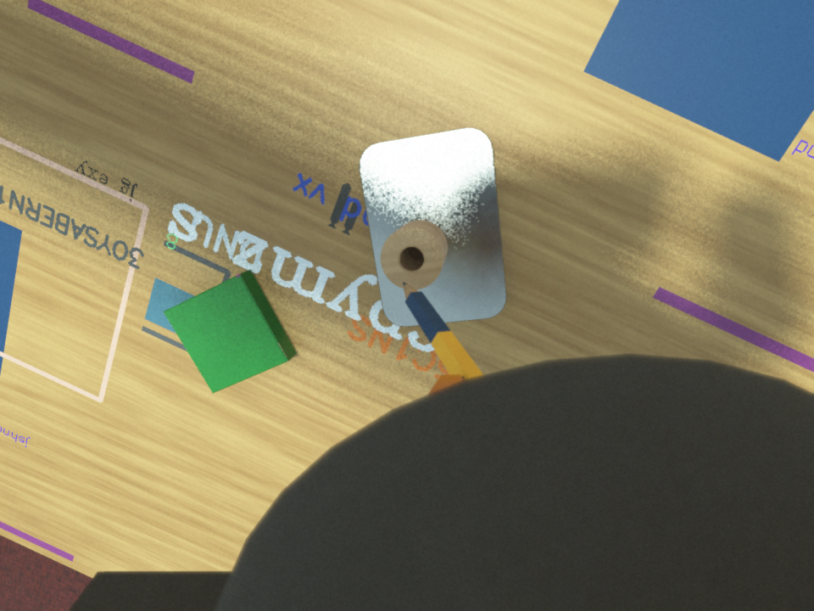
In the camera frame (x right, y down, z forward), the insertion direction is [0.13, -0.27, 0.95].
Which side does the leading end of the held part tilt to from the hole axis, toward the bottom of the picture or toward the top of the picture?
Up

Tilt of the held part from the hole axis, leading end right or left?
Left

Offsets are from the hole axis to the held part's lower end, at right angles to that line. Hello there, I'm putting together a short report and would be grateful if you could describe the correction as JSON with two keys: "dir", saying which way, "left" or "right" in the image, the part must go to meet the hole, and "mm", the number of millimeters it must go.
{"dir": "right", "mm": 2}

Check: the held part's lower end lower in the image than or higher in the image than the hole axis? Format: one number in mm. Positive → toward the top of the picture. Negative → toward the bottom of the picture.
-8

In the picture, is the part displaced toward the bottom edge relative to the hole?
Yes

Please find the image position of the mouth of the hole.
x=411, y=259

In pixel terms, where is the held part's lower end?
x=403, y=282

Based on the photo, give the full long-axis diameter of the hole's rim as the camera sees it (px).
25 px

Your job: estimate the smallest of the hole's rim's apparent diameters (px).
24 px

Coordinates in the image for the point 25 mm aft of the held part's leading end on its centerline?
x=422, y=311

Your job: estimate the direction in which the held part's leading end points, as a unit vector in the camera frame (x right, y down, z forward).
[-0.26, -0.40, 0.88]

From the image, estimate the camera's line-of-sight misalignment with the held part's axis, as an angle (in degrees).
26°

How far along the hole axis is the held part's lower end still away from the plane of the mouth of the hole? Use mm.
Unclear when looking along the axis: probably 0 to 9 mm. A side view would help.

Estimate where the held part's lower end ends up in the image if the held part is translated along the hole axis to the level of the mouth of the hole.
x=405, y=280

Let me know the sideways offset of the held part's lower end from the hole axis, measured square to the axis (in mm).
8 mm
